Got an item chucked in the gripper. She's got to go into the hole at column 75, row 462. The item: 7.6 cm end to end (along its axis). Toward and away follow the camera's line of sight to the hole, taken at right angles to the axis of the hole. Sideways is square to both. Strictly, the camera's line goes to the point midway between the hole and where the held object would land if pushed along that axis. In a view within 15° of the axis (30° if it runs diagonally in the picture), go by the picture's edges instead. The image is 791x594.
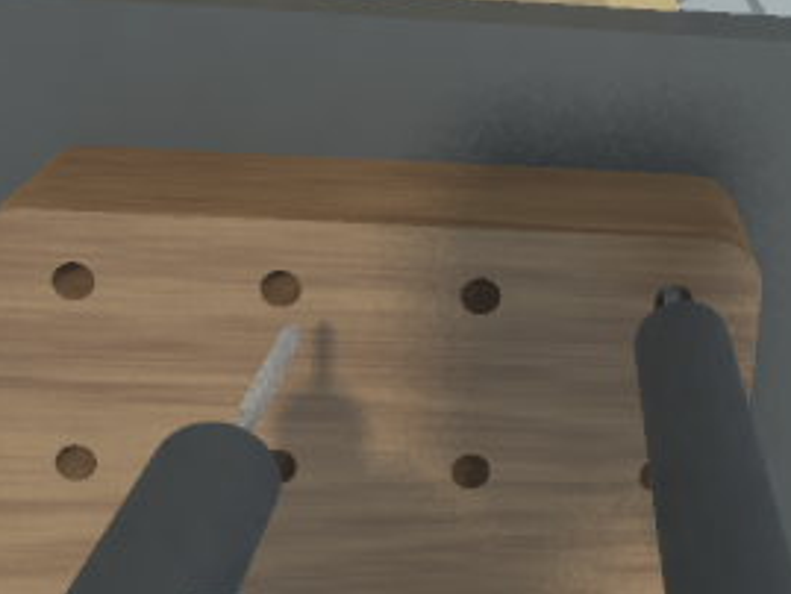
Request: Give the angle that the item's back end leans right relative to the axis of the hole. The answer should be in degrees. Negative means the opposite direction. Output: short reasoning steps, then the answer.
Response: Tip at (297, 324)
30 mm back along its center line: (204, 500)
If it were straight, that would be at (220, 507)
The difference has a component of 18.0 px left
At about 13.69 px/mm, that's 18.0 / 13.69 = 1.3 mm
Its back end leans asin(1.3 / 30) = 2° that way, so its tip points right
=> -2
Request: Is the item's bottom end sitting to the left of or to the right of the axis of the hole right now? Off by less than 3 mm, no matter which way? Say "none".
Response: right
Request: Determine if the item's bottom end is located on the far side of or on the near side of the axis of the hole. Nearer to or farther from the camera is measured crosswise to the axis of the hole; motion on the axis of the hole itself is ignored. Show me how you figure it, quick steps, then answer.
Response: Tip at (297, 324), hole at (75, 462)
Gap along the axis ≈ 13.5 mm
Pushed straight in, it lands at (321, 266)
Its miss has a component of 279.6 px to the near side
Scale that way ≈ 8.7 px/mm
Offset = 279.6 / 8.7 = 32.1 mm
=> near side
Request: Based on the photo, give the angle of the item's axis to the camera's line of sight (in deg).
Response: 28°
